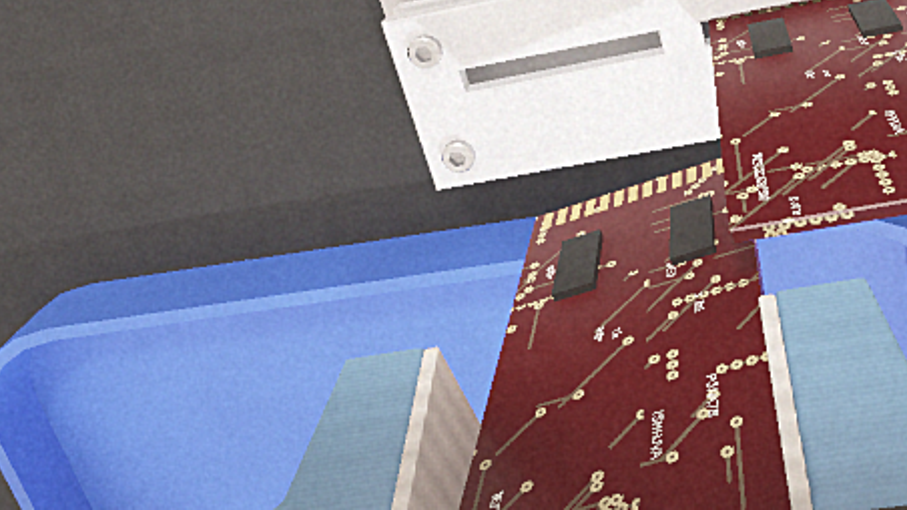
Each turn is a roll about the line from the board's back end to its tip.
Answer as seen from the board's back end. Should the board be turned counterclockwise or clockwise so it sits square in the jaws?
clockwise

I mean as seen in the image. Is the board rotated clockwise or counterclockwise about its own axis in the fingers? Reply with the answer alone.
counterclockwise

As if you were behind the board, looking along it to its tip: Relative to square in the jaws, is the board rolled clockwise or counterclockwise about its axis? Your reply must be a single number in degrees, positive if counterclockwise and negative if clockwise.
9

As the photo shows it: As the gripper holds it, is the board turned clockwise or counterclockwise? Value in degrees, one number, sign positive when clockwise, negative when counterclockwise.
-9

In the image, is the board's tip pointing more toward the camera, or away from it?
away
